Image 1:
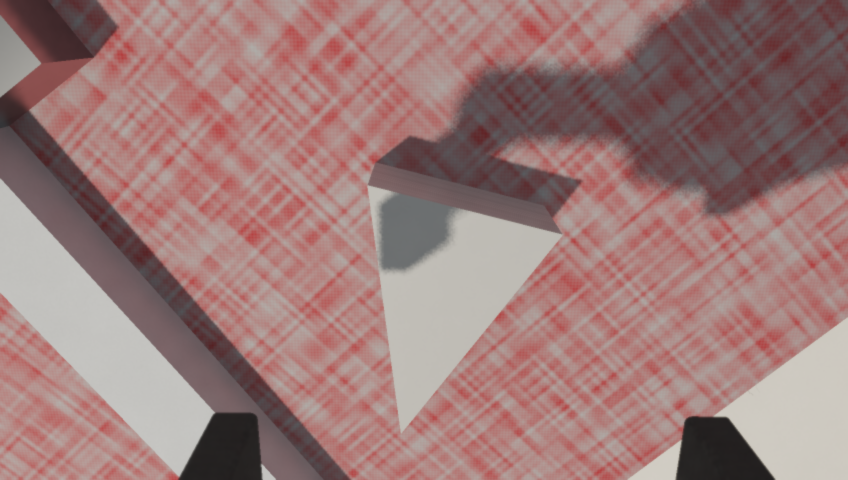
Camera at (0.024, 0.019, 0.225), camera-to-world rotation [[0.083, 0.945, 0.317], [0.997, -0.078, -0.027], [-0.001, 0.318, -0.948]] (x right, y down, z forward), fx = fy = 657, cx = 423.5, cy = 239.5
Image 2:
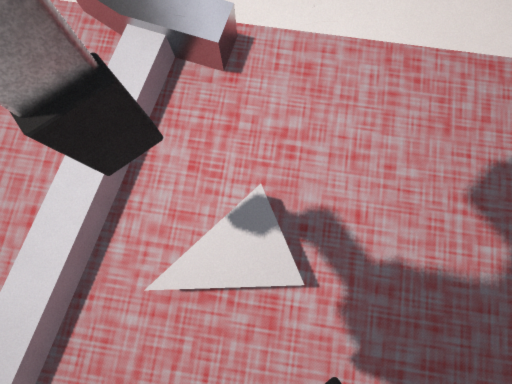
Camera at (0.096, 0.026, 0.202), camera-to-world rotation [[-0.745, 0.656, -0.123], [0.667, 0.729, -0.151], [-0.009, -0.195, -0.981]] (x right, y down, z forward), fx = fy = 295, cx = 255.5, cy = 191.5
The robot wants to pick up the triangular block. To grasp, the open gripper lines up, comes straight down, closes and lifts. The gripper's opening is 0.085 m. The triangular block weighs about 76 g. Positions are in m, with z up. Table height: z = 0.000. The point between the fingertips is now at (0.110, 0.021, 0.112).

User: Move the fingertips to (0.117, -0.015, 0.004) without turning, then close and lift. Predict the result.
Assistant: A finger hits the triangular block on the way in.
